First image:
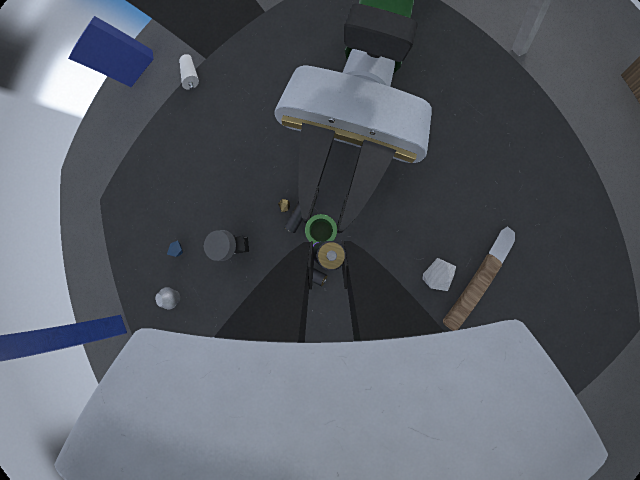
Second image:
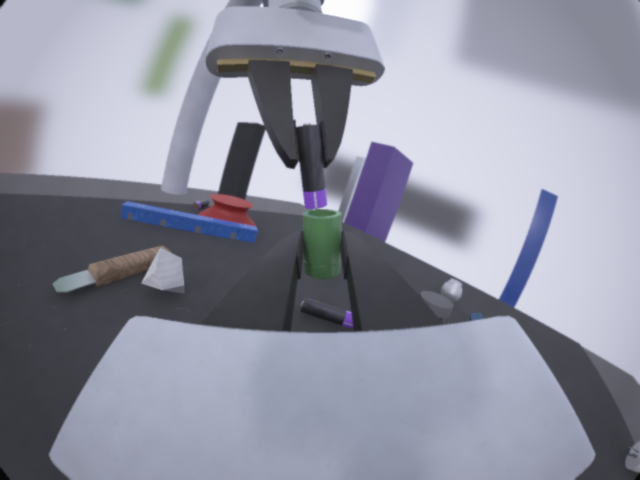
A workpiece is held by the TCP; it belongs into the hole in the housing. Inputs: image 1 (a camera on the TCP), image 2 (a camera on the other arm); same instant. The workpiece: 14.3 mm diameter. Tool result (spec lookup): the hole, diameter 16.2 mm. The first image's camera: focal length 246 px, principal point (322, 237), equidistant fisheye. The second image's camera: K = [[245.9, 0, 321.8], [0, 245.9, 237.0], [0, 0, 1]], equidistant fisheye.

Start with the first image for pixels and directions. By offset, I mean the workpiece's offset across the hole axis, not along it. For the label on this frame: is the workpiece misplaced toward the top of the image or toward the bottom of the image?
Bottom

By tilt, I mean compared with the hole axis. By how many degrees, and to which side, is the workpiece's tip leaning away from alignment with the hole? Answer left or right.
6 degrees, left

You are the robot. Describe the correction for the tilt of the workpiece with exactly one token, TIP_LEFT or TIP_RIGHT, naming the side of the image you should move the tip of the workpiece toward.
TIP_RIGHT
